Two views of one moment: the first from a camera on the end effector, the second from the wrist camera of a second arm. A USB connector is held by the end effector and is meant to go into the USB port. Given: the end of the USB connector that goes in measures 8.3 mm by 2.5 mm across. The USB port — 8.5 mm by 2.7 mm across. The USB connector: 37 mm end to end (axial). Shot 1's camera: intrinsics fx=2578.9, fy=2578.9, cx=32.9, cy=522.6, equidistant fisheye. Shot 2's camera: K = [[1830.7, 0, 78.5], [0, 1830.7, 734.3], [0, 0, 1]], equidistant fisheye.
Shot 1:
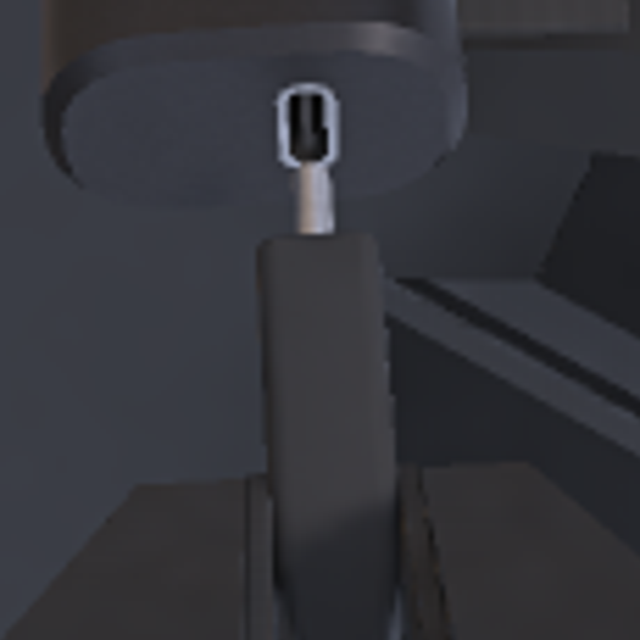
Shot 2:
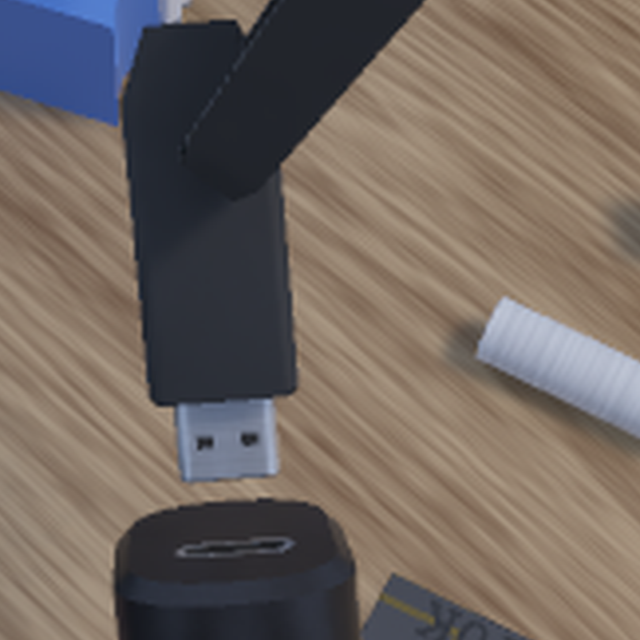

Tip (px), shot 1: x=311, y=196
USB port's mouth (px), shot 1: x=307, y=127
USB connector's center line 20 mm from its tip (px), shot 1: x=329, y=446
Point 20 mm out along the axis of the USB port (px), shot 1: x=325, y=368
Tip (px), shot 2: x=230, y=477
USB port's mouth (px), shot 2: x=235, y=548
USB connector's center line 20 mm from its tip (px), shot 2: x=209, y=235
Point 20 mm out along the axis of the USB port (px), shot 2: x=214, y=309
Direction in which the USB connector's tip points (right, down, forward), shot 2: [0.10, 0.93, 0.35]
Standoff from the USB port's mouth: 6 mm
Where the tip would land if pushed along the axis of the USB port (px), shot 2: x=236, y=548
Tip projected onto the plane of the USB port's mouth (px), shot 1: x=306, y=126
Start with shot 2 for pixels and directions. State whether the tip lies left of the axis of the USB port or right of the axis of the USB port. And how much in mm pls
0 mm
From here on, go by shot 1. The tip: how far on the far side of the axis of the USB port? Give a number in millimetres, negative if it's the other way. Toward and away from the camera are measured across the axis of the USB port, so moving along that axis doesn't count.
0
